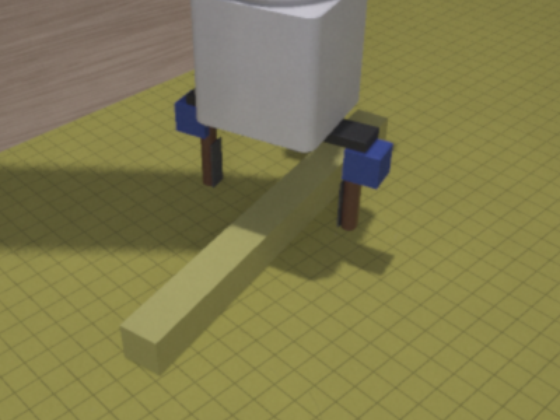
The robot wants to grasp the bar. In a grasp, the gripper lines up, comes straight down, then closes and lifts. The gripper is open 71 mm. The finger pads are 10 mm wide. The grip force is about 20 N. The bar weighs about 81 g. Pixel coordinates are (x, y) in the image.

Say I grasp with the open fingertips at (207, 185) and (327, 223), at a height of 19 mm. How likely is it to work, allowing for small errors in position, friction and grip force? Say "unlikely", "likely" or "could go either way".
could go either way
